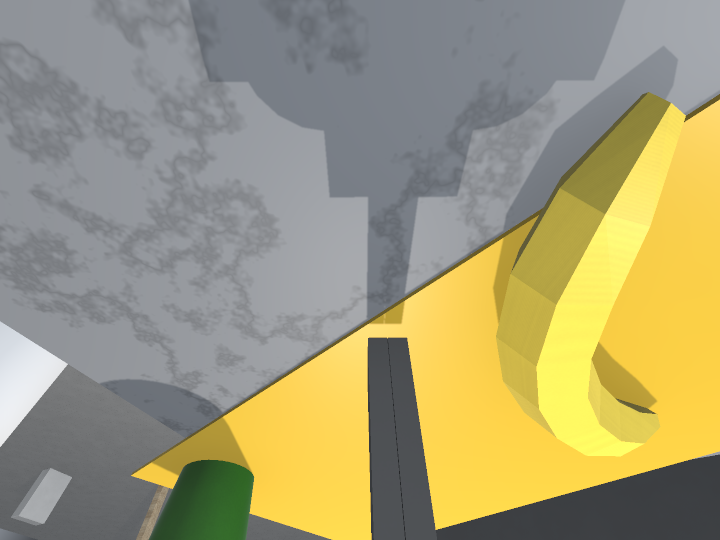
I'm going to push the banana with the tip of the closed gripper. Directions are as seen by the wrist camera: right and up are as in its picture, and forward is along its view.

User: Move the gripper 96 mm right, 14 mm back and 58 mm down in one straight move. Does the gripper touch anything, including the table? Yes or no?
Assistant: No

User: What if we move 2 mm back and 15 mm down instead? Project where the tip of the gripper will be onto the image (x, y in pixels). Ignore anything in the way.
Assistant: (386, 395)

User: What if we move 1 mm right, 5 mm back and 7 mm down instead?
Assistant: (391, 376)

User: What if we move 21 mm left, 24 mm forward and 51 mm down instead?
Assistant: (335, 453)
